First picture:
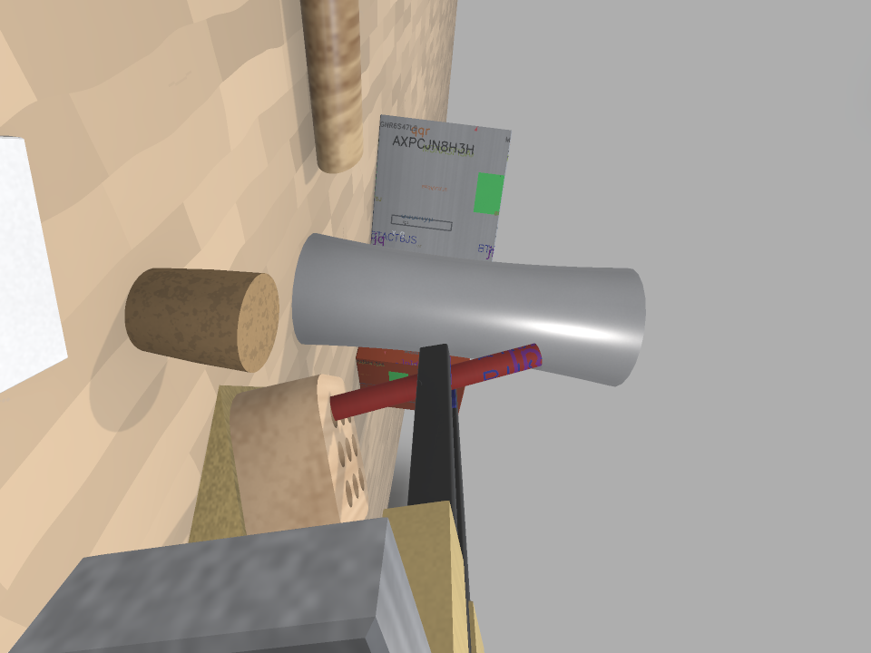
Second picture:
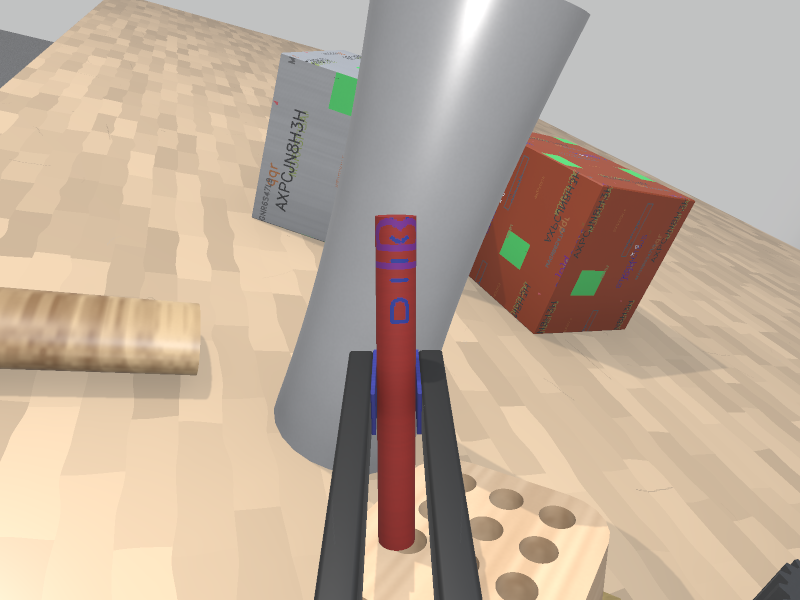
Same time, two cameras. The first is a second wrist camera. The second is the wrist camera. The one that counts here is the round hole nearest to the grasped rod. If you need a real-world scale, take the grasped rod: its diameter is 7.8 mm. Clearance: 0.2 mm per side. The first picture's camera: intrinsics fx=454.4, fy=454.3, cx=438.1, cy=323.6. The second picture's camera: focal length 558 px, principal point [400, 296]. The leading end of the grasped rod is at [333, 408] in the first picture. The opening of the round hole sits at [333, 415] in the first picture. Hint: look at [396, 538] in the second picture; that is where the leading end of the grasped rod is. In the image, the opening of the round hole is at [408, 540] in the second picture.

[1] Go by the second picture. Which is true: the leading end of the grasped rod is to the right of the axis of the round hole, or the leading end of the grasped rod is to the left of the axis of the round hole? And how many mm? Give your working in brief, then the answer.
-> Tip at [396, 538], round hole at [408, 540]
Gap along the axis ≈ 0.4 mm
Pushed straight in, it lands at [396, 540]
Its miss has a component of 11.5 px to the left
Scale that way ≈ 4.67 px/mm
Offset = 11.5 / 4.67 = 2.5 mm
Answer: 2.5 mm left

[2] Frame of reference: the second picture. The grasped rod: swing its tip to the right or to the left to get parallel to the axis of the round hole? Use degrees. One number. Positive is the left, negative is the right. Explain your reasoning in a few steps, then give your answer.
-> Tip at [396, 538]
50 mm back along its center line: [395, 311]
If it were straight, that would be at [393, 316]
The difference has a component of 1.9 px to the right
At about 5.2 px/mm, that's 1.9 / 5.2 = 0.4 mm
Its tail end leans asin(0.4 / 50) = 0° that way
Answer: 0

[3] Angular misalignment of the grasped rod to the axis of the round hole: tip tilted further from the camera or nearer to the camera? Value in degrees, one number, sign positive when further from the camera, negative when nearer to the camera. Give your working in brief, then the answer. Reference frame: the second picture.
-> Tip at [396, 538]
50 mm back along its center line: [395, 311]
If it were straight, that would be at [393, 316]
The difference has a component of 5.5 px further from the camera
At about 1.59 px/mm, that's 5.5 / 1.59 = 3.5 mm
Its tail end leans asin(3.5 / 50) = 4° that way, so its tip points nearer to the camera
Answer: -4
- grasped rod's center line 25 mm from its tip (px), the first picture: [410, 388]
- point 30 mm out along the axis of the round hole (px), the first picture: [426, 393]
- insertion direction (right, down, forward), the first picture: [-0.97, 0.22, -0.05]
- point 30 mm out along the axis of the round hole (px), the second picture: [407, 413]
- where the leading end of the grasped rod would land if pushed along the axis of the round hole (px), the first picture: [331, 409]

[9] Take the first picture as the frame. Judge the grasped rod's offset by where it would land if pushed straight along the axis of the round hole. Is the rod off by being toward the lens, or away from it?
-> Toward the lens, 1.3 mm.

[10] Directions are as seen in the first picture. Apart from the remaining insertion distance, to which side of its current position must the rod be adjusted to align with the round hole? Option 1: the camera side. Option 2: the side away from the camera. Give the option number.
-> 2
